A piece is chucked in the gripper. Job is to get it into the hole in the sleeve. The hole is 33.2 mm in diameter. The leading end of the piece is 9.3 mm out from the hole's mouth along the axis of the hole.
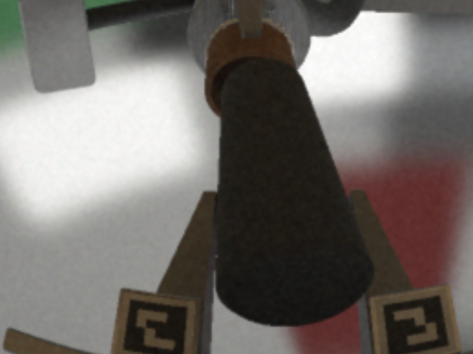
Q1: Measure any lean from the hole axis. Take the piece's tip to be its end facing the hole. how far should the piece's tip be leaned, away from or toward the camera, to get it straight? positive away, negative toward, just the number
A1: -7°

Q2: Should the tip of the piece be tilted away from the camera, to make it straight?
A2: No

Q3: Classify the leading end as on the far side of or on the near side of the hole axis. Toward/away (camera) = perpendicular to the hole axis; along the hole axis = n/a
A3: near side

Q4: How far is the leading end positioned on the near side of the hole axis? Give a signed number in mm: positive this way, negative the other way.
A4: 5.0
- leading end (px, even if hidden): (264, 93)
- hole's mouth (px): (252, 91)
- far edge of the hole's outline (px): (256, 123)
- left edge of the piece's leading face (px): (227, 96)
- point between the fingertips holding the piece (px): (283, 196)
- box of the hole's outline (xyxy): [210, 56, 294, 123]
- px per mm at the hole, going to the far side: 2.0
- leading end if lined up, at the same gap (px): (253, 105)
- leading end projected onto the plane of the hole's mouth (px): (262, 80)
